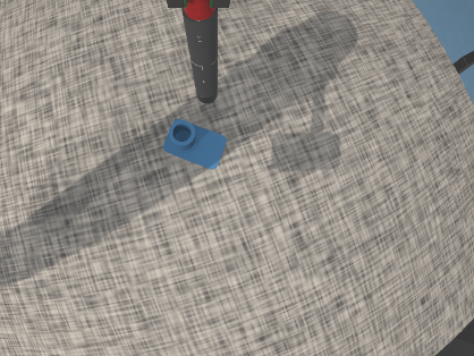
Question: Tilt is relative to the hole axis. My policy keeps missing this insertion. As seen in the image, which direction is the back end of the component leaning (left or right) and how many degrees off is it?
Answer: Left, 3 degrees

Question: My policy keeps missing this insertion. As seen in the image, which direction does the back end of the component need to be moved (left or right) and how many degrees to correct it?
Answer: Right, 3 degrees

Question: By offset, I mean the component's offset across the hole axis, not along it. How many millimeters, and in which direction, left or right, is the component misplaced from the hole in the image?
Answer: 26.0 mm, right

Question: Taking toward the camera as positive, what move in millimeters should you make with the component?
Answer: 10.4 mm

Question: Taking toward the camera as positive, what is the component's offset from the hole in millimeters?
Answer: -10.4 mm
